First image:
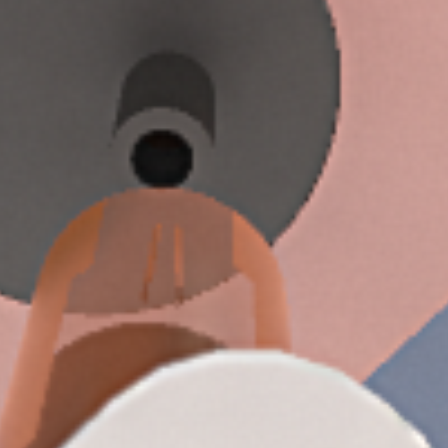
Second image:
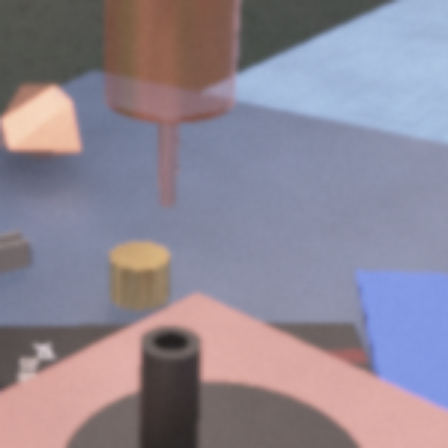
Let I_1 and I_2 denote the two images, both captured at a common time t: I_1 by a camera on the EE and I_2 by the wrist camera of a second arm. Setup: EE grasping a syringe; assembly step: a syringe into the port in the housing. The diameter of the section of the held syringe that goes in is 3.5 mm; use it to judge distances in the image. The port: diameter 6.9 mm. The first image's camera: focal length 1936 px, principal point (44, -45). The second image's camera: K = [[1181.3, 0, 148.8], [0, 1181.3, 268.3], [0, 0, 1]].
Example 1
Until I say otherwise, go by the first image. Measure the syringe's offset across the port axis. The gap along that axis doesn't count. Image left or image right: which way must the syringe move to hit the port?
Image left
